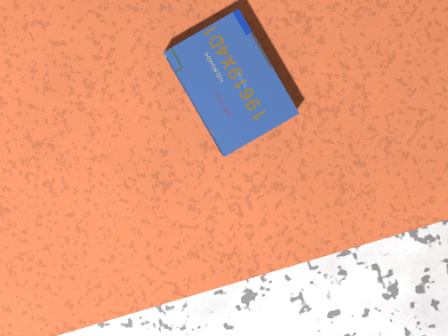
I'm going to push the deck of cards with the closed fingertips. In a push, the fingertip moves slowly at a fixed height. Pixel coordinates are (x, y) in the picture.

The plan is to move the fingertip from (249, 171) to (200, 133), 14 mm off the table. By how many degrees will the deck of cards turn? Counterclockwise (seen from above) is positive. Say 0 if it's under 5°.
-29
